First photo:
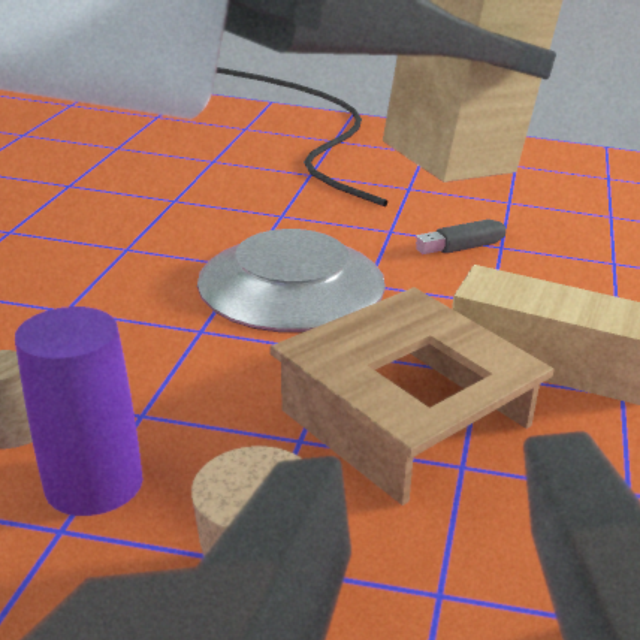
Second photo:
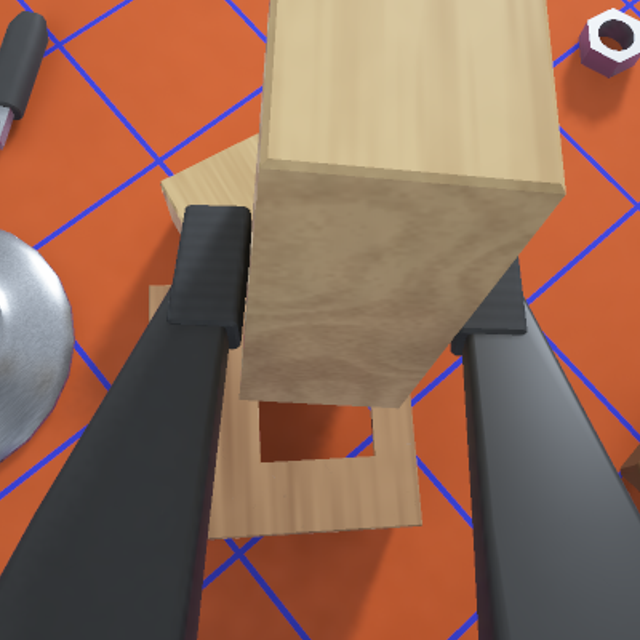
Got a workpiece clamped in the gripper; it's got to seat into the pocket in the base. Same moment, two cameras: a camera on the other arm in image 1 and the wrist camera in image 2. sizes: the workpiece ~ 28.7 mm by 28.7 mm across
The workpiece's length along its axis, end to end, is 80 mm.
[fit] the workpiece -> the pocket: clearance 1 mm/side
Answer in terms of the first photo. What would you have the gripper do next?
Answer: Swing the workpiece's top 7° to the left, pivoting on its tip. Roll it 5° anticlockwise, as seen from its top. Move the workpiece 1 mm nearer to the camera. Then push it straight in.
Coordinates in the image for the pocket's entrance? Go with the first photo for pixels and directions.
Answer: (430, 369)
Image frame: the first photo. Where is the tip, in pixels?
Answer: (449, 158)
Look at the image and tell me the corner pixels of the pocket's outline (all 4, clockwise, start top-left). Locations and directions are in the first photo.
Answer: (366, 364), (430, 335), (492, 373), (429, 408)
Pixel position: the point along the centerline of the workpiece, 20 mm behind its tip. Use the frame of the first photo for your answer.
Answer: (463, 91)
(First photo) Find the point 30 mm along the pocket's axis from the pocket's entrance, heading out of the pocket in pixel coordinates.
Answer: (437, 293)
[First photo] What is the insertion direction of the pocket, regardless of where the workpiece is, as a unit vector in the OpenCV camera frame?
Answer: [-0.09, 0.82, 0.56]
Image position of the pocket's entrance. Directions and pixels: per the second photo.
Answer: (314, 402)
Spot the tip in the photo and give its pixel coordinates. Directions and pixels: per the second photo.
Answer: (321, 330)
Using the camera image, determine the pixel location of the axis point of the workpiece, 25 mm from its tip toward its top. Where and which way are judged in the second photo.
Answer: (339, 276)
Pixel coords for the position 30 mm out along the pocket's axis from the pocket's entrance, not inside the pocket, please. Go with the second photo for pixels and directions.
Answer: (318, 380)
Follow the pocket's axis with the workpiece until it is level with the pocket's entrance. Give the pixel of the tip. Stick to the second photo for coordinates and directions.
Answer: (310, 401)
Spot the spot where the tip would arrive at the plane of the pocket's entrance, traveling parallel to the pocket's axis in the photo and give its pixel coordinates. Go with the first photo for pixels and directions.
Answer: (428, 367)
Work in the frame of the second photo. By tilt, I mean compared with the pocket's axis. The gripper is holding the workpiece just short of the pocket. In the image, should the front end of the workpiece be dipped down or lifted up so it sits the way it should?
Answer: up
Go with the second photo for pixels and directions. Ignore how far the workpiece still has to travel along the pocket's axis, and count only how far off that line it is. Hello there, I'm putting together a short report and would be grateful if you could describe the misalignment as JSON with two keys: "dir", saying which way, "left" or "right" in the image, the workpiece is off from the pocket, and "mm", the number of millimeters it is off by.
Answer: {"dir": "left", "mm": 1}
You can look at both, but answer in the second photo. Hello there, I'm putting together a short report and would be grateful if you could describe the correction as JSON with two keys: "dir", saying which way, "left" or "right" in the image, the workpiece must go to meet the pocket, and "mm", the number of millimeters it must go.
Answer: {"dir": "right", "mm": 1}
